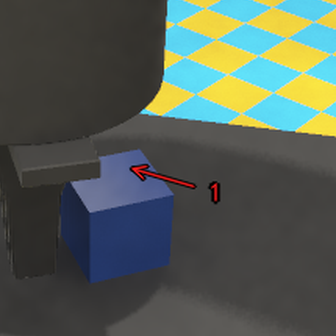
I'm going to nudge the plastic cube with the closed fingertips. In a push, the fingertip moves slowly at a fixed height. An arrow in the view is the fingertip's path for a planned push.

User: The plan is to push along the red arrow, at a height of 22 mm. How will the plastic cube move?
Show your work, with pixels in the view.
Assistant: The push goes from [193, 186] to [133, 169].
In the view, it goes mostly left.
The center of mass is at [114, 215]. Projected to the push's height, it's at [115, 200].
The push's line passes above the center of mass.
Pushing left, above the center of mass, turns it counterclockwise.
Answer: It slides, and turns counterclockwise by about 25° (seen from above).
